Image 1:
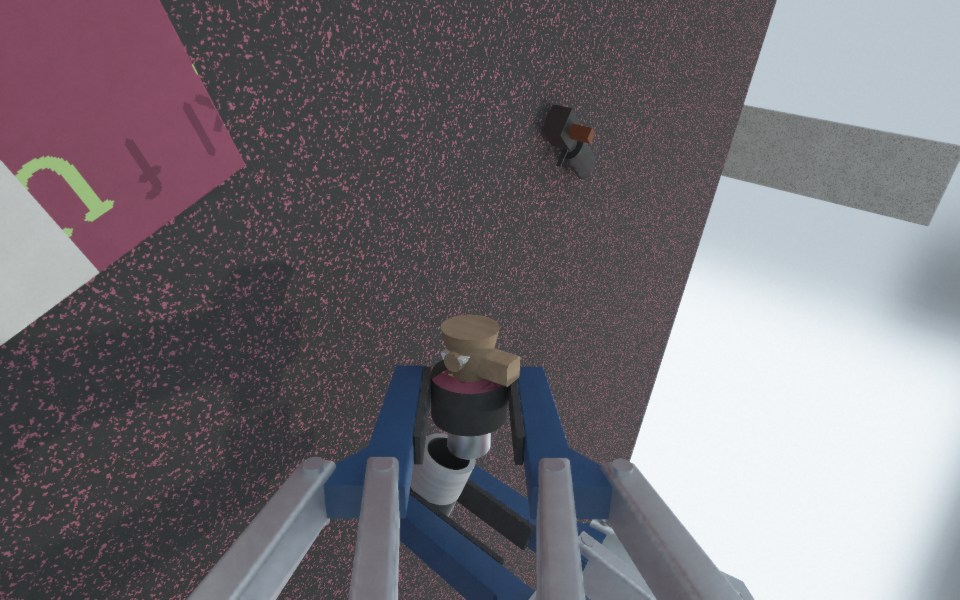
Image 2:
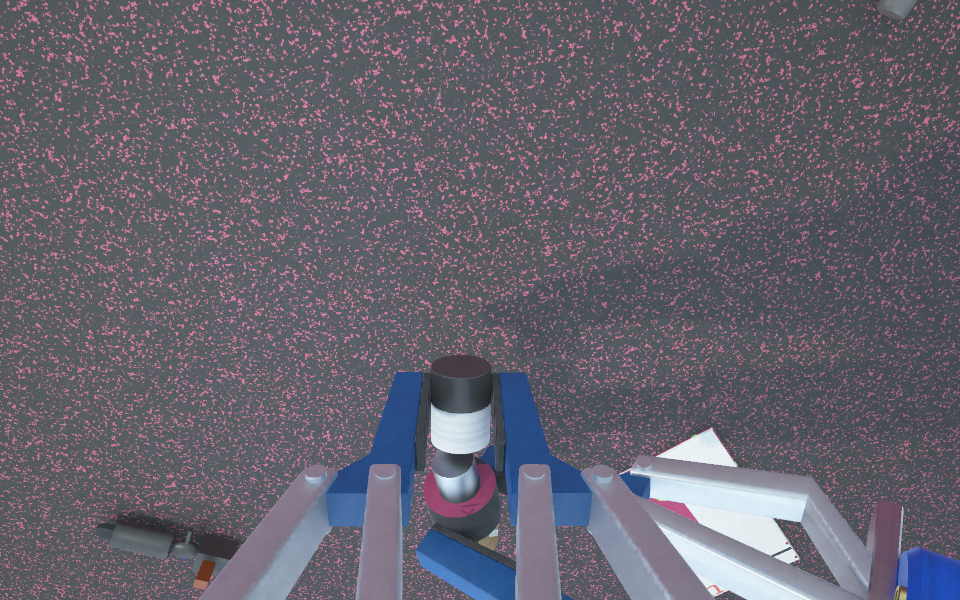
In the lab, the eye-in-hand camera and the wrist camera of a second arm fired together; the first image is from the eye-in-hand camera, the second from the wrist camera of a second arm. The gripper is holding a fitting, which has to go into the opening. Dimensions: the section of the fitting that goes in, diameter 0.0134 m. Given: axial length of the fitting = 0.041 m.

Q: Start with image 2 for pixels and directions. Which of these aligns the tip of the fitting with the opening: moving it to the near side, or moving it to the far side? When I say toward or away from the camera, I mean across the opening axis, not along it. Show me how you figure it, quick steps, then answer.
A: Image 2: tip at [452, 460], opening at [460, 438]
Image 1: tip at [468, 446], opening at [448, 453]
Let g be the gap along the axis, d the offset away from image 2's camera, and s the offset to the right in image 2
s ≈ -2.3 mm
In image 2 it looks 6.5 mm out along the axis: 0.87 g - 0.5 d = 6.5
In image 1 it looks 4.8 mm across the axis (right is positive): -0.93 d - 0.36 s = 4.8
Solving: g = 5.0 mm, d = -4.3 mm
Answer: far side

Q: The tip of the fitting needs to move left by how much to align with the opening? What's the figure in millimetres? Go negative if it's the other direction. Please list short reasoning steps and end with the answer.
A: Tip at [452, 460], opening at [460, 438]
Gap along the axis ≈ 5.1 mm
Pushed straight in, it lands at [452, 445]
Its miss has a component of 7.7 px left
Scale that way ≈ 3.3 px/mm
Offset = 7.7 / 3.3 = 2.3 mm
Answer: -2.3

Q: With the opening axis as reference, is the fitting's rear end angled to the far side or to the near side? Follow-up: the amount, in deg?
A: 19 degrees to the far side

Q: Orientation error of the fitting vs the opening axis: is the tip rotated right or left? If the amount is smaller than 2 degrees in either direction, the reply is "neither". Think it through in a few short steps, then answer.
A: Tip at [452, 460]
30 mm back along its center line: [468, 518]
If it were straight, that would be at [452, 543]
The difference has a component of 16.7 px right
At about 3.09 px/mm, that's 16.7 / 3.09 = 5.4 mm
Its rear end leans asin(5.4 / 30) = 10° that way, so its tip points left
Answer: left
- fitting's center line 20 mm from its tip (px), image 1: [469, 391]
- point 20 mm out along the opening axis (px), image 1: [472, 403]
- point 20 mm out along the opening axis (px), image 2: [459, 494]
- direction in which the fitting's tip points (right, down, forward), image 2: [-0.15, -0.80, -0.58]
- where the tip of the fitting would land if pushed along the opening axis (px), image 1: [462, 458]

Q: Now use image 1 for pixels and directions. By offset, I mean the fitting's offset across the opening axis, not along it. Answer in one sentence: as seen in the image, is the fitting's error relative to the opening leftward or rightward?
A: Its error is rightward.
